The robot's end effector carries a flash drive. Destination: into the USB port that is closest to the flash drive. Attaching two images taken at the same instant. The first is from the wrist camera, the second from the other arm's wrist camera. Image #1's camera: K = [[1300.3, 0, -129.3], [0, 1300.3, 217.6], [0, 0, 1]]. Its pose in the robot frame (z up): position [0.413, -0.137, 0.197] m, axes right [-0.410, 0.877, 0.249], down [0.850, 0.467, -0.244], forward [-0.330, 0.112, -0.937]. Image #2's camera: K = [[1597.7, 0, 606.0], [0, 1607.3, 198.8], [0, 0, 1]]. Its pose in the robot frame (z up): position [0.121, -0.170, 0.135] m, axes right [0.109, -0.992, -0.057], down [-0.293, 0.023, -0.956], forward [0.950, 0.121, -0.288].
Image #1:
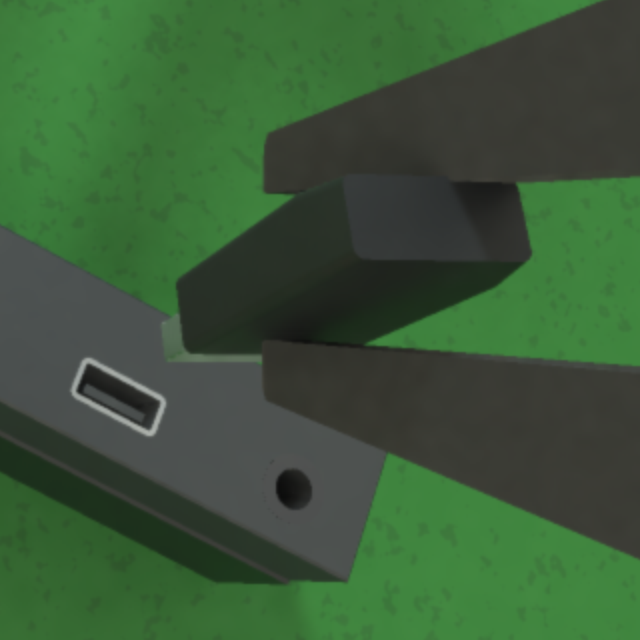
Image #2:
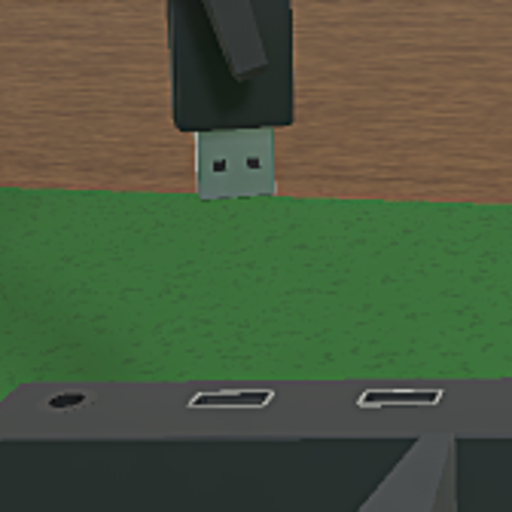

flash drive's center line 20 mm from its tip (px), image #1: (295, 296)
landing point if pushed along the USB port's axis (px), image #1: (85, 382)
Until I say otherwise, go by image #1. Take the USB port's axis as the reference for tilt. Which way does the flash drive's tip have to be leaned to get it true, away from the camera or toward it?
Toward
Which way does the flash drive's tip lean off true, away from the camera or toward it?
Away
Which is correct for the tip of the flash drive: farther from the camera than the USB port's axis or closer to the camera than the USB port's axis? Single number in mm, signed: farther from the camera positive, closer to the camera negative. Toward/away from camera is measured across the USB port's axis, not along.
-4.2
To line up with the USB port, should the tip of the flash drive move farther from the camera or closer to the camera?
farther
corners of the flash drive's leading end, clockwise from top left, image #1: (159, 323), (258, 323), (263, 362), (164, 362)
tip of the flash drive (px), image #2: (236, 193)
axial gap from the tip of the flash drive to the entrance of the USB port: 35.7 mm
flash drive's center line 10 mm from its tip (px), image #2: (233, 134)
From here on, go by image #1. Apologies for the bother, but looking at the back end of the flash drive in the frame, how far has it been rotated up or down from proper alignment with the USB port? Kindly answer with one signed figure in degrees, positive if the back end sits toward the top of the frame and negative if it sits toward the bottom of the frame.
+5°
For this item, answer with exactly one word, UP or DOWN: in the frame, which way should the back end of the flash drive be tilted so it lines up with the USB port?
DOWN
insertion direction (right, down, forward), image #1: [-0.25, 0.24, 0.94]
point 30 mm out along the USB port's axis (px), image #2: (208, 228)
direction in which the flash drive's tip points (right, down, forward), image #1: [-0.17, 0.32, 0.93]
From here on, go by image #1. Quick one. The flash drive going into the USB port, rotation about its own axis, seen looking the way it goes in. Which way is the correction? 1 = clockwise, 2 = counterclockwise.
1
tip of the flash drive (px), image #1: (212, 342)
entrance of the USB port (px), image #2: (231, 399)
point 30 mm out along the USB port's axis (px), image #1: (227, 367)
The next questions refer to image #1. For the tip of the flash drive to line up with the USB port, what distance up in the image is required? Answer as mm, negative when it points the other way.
-3.2
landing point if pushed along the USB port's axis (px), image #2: (262, 398)
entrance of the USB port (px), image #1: (118, 397)
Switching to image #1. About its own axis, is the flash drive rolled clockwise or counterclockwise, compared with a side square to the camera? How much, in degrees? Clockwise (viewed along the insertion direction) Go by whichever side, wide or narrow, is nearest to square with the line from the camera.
27° clockwise
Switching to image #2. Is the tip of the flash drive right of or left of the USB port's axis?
right
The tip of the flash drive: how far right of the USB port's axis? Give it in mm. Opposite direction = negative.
5.0
